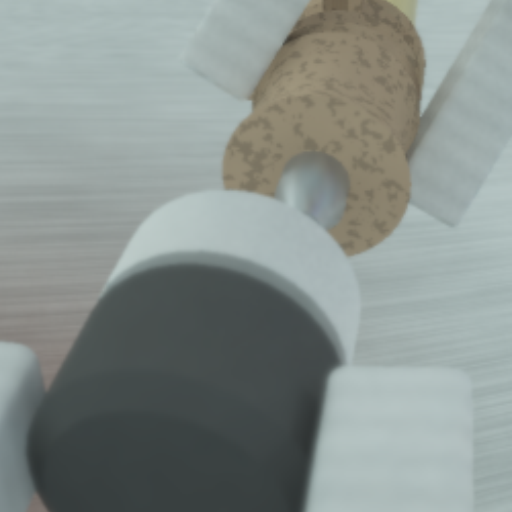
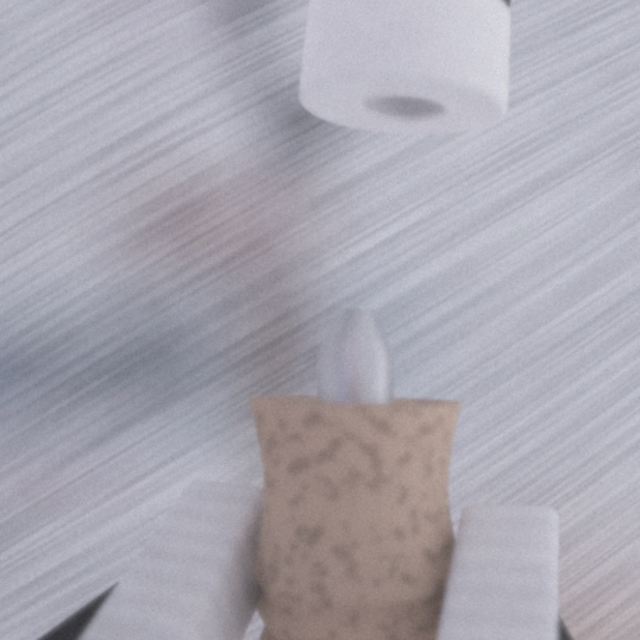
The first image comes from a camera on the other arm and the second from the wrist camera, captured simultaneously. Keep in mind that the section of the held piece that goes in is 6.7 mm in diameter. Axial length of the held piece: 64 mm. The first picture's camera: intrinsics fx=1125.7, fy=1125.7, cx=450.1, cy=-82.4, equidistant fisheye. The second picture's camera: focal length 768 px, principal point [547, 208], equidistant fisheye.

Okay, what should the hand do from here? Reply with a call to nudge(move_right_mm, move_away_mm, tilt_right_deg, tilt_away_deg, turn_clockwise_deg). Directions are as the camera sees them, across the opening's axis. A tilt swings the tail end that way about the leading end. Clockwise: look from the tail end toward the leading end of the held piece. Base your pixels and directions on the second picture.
nudge(3.2, -2.9, -1, 3, 0)
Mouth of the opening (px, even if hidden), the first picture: [240, 293]
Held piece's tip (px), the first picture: [303, 225]
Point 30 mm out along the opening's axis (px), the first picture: [300, 129]
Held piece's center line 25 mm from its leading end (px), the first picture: [337, 103]
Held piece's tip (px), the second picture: [356, 309]
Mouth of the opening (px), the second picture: [402, 109]
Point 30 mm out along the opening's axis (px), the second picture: [390, 458]
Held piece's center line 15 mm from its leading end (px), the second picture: [356, 480]
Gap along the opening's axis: 17.5 mm
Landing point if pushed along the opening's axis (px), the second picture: [366, 116]
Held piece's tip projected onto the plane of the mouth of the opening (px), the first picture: [270, 334]
